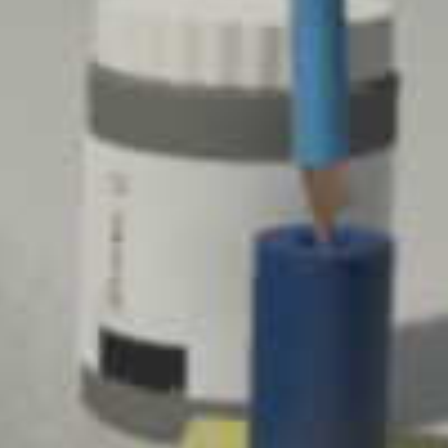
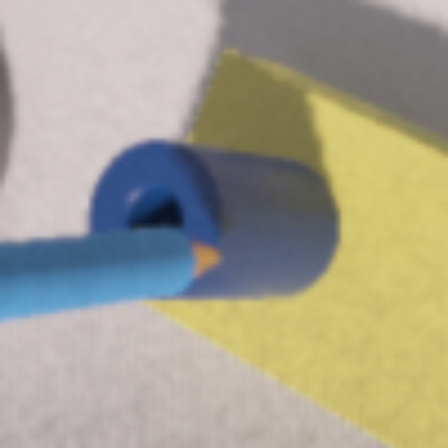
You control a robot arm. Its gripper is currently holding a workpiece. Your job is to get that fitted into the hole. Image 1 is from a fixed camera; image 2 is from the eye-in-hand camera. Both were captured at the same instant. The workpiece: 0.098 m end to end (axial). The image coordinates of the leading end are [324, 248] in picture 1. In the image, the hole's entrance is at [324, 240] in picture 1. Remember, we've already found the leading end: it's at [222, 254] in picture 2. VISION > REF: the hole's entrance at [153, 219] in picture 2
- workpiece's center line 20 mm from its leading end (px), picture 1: [321, 125]
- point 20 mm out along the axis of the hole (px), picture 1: [329, 120]
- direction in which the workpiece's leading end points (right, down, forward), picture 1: [0.05, 0.97, 0.22]
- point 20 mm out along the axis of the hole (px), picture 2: [72, 214]
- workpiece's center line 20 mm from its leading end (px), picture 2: [144, 264]
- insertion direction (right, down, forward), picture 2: [0.55, -0.04, 0.83]
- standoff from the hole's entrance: 0.2 cm
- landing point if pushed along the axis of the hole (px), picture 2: [229, 255]
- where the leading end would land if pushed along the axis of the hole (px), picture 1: [324, 259]

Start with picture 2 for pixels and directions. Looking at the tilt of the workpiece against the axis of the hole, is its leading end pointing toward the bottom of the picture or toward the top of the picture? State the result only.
up

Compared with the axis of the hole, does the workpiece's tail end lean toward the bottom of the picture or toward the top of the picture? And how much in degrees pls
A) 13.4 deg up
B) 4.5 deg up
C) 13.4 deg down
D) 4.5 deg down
D

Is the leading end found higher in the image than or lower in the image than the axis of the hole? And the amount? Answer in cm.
0.4 cm lower

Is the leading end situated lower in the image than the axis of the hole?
yes

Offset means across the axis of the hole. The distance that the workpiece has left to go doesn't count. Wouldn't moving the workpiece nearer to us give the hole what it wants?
No

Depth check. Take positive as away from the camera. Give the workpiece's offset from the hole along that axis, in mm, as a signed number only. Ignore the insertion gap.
-13

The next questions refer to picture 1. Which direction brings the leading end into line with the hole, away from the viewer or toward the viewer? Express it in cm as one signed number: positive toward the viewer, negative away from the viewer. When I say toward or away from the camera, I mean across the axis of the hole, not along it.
-1.4
